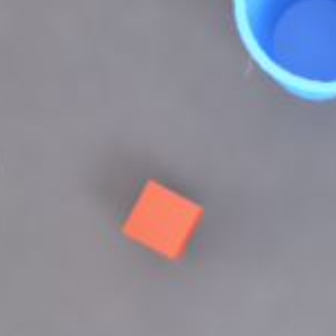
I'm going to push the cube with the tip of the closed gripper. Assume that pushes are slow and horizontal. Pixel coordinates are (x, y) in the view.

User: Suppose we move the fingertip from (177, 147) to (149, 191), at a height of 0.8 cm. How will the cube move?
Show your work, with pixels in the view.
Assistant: In the view, it goes mostly down.
The center of mass is at (164, 220).
The push's line passes left of the center of mass.
Pushing down, left of the center of mass, turns it counterclockwise.
Answer: It slides, and turns counterclockwise by about 15° (seen from above).
